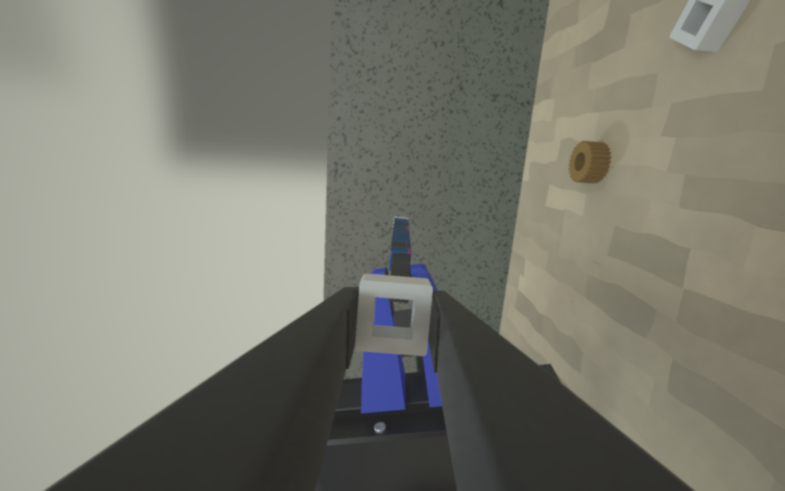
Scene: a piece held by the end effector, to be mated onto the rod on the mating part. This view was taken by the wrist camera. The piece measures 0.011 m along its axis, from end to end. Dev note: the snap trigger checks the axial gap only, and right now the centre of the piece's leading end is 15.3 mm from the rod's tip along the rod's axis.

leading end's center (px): (393, 308)
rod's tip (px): (399, 292)
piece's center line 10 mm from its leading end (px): (393, 317)
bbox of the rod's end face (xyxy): [388, 282, 410, 303]
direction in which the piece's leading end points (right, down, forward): [0.01, -0.10, 0.99]
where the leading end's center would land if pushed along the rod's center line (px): (394, 291)
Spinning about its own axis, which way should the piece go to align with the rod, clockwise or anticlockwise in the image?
It should go clockwise.
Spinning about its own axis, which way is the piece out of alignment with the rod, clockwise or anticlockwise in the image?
It's out anticlockwise.
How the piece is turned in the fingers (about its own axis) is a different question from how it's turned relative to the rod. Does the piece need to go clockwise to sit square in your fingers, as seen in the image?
No
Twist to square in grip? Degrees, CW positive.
-2°
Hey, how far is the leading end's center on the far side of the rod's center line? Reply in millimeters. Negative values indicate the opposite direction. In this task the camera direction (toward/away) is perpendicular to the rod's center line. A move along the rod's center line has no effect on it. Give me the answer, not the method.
0
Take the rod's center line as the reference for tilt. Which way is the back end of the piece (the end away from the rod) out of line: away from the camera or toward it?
Toward it
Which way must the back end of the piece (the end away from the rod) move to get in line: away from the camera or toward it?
Away from the camera
